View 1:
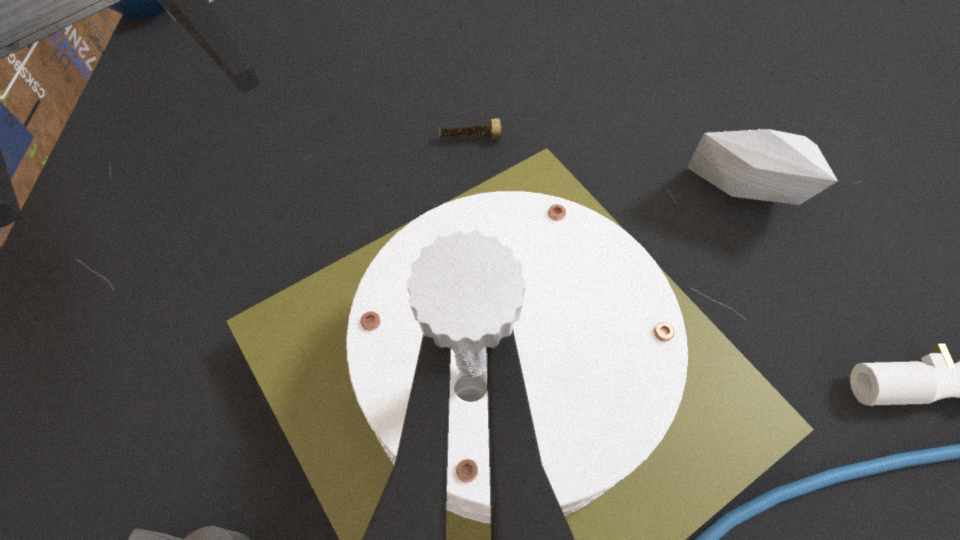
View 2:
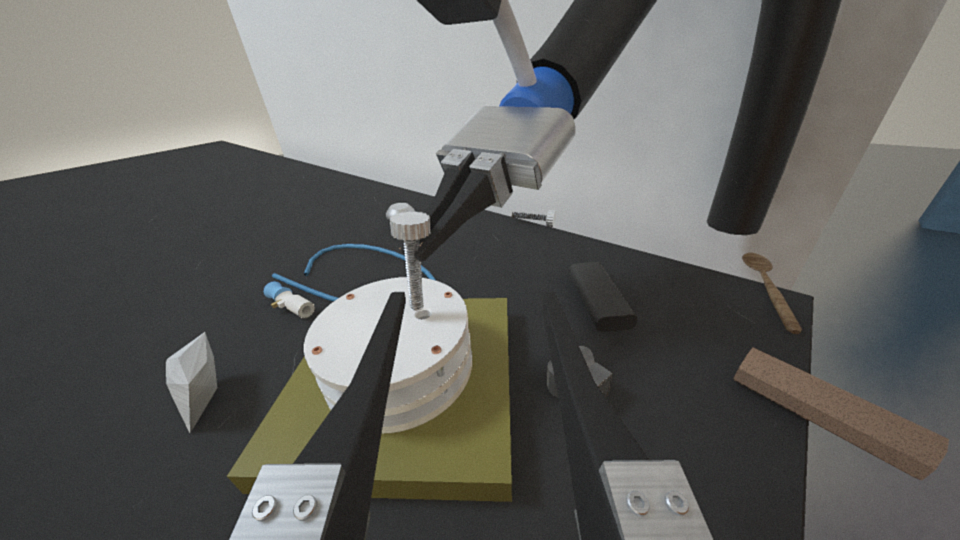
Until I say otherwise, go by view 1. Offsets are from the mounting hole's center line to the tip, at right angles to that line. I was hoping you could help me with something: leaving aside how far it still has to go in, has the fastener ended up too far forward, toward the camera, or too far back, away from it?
back
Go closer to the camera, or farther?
Closer.
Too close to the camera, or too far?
Too far.
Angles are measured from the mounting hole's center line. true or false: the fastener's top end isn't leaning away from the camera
true
